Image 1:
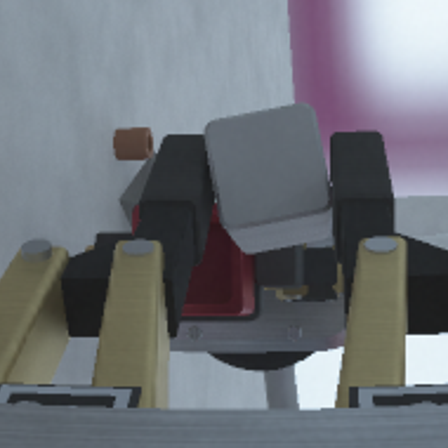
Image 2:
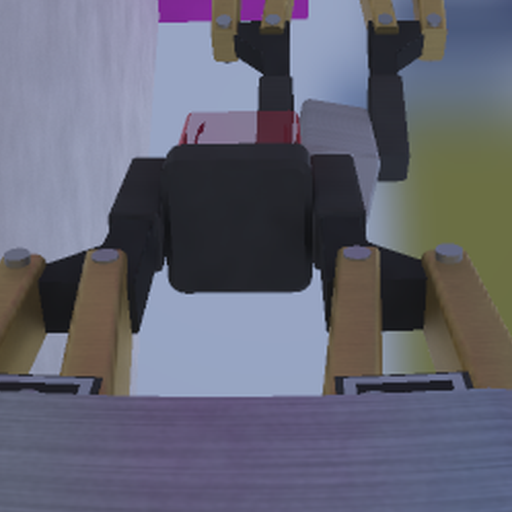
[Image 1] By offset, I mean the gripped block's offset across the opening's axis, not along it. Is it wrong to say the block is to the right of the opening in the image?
No

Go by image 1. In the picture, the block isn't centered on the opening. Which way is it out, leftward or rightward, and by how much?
Rightward, 21.3 mm

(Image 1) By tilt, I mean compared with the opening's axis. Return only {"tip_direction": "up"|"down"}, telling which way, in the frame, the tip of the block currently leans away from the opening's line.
{"tip_direction": "down"}

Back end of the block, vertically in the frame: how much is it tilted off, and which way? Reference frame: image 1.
2°, up

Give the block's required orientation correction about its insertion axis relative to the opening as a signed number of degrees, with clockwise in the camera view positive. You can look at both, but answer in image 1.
10°

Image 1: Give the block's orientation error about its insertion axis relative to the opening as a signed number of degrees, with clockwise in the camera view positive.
-10°

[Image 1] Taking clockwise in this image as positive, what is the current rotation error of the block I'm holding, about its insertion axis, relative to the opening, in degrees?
-10°

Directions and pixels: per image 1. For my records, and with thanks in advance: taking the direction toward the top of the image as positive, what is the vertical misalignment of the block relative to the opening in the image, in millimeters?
+11.5 mm

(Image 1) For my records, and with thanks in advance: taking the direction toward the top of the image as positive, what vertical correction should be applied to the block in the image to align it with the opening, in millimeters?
-11.5 mm

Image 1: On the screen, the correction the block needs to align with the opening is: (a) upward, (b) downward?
(b) downward

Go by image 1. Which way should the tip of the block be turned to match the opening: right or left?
Right

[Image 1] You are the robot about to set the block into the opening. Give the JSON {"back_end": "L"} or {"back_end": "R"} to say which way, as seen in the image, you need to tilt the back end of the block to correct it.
{"back_end": "L"}

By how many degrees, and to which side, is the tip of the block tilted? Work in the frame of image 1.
2° to the left

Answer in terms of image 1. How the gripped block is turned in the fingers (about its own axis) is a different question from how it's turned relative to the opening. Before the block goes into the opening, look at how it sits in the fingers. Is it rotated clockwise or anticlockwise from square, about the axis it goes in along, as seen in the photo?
It's rotated anticlockwise from square.
